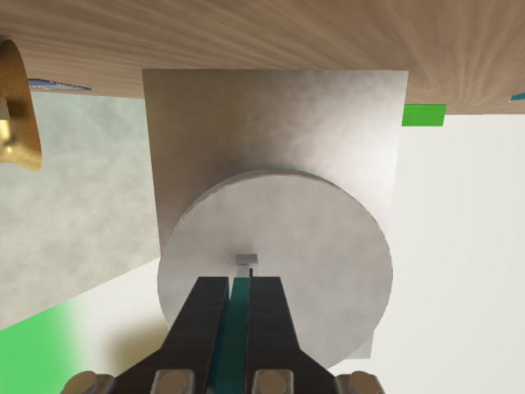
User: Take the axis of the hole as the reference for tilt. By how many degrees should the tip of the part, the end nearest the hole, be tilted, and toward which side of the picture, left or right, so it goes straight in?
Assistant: 2° to the left
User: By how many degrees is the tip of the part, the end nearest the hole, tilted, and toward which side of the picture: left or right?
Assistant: 2° to the right
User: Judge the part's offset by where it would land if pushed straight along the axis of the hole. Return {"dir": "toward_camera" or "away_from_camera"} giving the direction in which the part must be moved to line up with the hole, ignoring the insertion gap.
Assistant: {"dir": "away_from_camera"}
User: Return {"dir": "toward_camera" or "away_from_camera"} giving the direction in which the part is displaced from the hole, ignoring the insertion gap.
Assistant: {"dir": "toward_camera"}
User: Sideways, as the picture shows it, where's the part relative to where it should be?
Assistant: Too far left
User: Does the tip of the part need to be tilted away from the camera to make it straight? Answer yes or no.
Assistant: no
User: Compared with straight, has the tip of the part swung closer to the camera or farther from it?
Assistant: farther
